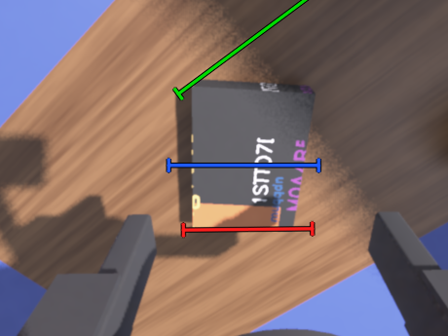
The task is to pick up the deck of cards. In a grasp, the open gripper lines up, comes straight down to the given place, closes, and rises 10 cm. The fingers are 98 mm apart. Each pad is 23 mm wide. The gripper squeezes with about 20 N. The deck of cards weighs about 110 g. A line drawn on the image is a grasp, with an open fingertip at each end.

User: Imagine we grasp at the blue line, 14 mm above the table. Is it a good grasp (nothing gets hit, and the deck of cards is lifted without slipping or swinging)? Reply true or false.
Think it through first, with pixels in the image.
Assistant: Open fingertips: (168, 165) and (318, 165)
Way in: clear.
The fingers overlap it by 6 mm from their tips.
Width at the pads: 70 mm
Once gripped, the pads press on it head-on.
Weight: about 110 g
Center of mass: (247, 160), 2 mm horizontally from the middle of where it's gripped
The pads can hold that.
Answer: true
